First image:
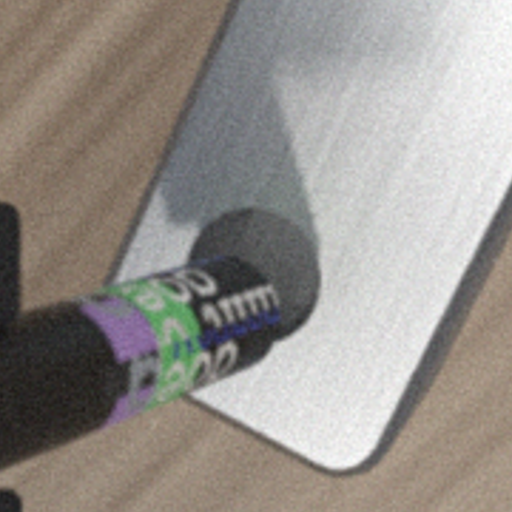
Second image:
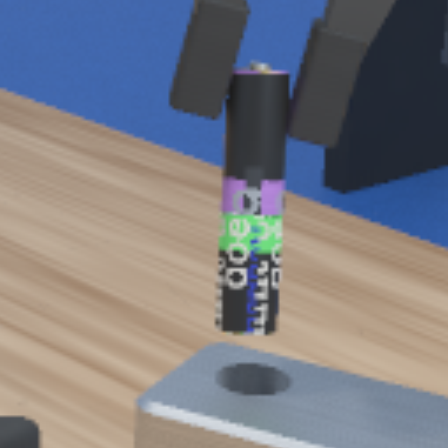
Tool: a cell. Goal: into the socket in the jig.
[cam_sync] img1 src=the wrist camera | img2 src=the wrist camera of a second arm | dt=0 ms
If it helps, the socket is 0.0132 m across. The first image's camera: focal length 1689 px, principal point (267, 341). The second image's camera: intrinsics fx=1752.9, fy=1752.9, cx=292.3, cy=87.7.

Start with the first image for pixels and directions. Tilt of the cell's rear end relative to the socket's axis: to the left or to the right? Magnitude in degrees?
15° left
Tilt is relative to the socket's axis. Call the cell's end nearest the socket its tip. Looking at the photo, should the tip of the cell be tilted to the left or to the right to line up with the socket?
To the left.
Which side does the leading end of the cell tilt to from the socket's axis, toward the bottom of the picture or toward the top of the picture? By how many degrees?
1° up
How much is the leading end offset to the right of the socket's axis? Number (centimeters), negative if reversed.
0.01
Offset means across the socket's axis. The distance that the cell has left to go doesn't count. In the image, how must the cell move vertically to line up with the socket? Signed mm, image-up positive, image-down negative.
+1.9 mm
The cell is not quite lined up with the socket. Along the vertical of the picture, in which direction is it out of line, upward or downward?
Downward
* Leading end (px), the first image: (230, 313)
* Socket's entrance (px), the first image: (252, 277)
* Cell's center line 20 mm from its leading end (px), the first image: (105, 356)
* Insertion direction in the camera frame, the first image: [0.24, -0.19, 0.95]
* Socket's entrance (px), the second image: (253, 379)
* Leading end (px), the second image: (245, 331)
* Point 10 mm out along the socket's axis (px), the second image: (257, 324)
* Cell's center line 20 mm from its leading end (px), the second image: (251, 212)
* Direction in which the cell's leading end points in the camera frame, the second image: [-0.05, 1.00, 0.00]
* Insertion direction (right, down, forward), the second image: [-0.08, 0.97, 0.25]
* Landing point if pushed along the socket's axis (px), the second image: (242, 378)
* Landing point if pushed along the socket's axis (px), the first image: (253, 297)
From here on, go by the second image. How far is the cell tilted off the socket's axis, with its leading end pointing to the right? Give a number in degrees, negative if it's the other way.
1
